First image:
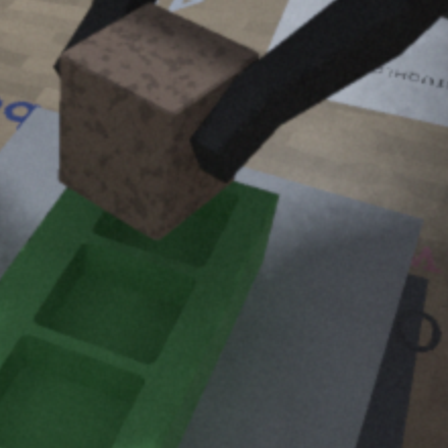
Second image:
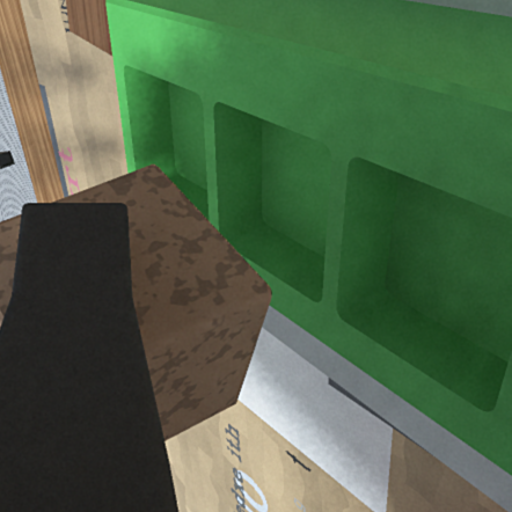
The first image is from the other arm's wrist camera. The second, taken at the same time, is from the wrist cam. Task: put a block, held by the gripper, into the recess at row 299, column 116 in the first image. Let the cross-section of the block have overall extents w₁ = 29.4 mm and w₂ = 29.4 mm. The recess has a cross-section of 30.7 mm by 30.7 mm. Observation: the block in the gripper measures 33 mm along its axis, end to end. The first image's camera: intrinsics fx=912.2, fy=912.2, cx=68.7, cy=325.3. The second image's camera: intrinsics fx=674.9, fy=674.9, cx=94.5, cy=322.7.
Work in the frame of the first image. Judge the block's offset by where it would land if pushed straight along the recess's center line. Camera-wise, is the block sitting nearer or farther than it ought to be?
farther
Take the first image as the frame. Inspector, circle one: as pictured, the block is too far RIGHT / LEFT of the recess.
Right
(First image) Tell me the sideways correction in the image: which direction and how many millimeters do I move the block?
Left, 4 mm
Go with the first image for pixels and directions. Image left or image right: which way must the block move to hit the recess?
Image left
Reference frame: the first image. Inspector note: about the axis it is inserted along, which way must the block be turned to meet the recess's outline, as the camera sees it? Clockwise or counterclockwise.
counterclockwise
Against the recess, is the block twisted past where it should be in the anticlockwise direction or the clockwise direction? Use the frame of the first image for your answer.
clockwise
